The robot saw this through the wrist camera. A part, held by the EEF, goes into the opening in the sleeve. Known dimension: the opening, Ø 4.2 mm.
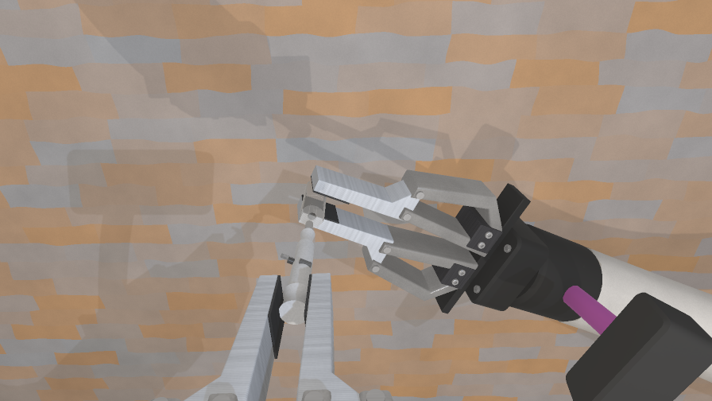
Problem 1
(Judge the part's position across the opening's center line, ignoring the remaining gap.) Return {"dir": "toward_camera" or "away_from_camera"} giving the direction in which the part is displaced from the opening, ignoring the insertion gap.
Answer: {"dir": "away_from_camera"}
